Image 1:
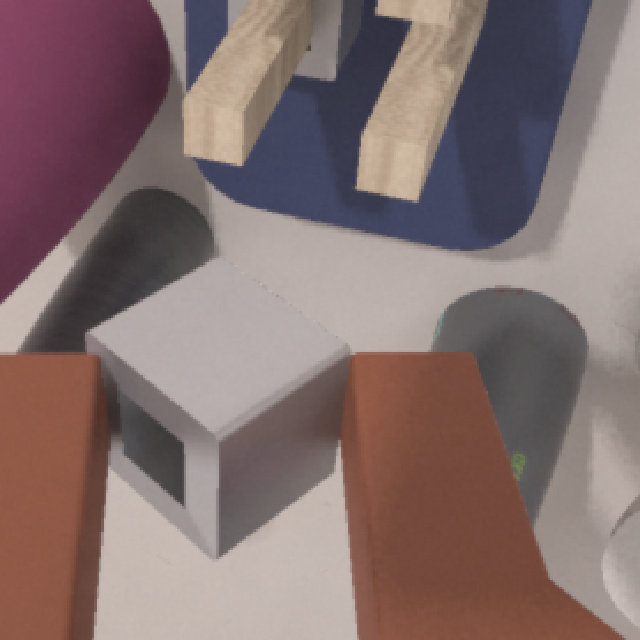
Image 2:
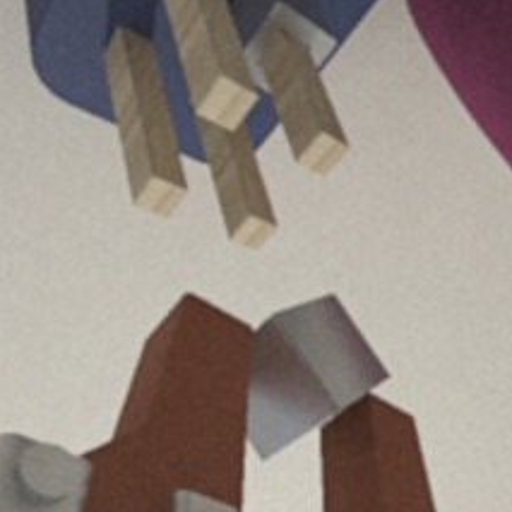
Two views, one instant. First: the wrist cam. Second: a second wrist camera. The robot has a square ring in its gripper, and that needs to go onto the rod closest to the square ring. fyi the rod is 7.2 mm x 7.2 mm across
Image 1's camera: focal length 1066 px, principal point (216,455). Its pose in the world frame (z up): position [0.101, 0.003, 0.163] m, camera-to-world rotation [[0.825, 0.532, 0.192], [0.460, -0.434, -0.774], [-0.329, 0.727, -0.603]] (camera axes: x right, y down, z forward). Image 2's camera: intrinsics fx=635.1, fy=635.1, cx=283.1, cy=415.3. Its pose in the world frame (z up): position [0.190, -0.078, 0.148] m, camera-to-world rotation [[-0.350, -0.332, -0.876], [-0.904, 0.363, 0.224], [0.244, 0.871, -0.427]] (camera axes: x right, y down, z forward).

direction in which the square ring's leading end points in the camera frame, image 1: [0.74, -0.51, 0.45]
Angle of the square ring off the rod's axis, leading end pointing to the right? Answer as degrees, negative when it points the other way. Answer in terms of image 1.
28
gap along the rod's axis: 39.3 mm
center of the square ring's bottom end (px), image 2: (269,332)
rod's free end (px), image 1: (390,168)
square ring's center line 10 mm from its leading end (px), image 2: (310,393)
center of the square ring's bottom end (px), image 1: (278,366)
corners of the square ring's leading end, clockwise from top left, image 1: (218,251), (354,346), (335,475), (216,382)
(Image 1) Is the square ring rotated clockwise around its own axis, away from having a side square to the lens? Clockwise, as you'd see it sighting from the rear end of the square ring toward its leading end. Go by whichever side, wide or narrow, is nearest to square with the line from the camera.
no
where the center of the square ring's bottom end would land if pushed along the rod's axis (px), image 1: (385,120)
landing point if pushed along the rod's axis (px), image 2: (213,136)
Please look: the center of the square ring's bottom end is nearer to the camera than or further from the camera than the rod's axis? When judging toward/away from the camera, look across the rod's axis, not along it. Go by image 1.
nearer
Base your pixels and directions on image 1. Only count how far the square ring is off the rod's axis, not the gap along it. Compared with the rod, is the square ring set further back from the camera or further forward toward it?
Further forward
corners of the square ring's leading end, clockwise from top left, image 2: (202,376), (272,312), (335,290), (267,349)
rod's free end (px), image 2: (227,104)
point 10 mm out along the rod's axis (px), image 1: (368,221)
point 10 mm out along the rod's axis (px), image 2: (241,149)
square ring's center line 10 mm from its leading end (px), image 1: (191,423)
